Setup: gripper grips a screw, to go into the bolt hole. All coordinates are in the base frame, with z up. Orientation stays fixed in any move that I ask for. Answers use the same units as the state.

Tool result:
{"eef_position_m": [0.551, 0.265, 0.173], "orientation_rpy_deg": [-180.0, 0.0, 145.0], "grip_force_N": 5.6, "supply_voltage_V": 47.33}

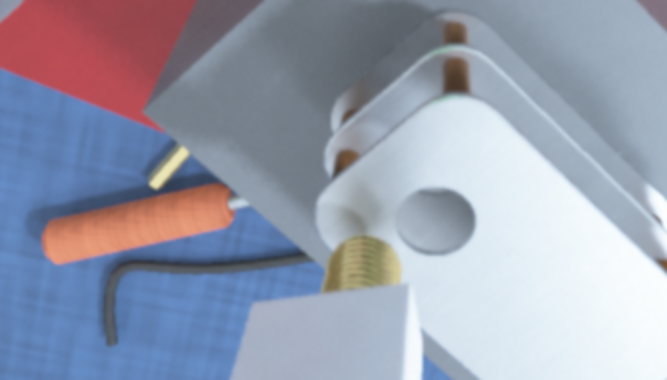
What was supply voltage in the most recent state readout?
47.33 V
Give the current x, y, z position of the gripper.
[0.551, 0.265, 0.173]
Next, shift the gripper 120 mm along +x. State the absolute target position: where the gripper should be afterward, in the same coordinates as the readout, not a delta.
[0.671, 0.265, 0.173]
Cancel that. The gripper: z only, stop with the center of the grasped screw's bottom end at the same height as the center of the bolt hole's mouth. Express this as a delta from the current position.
[0.000, 0.000, -0.007]
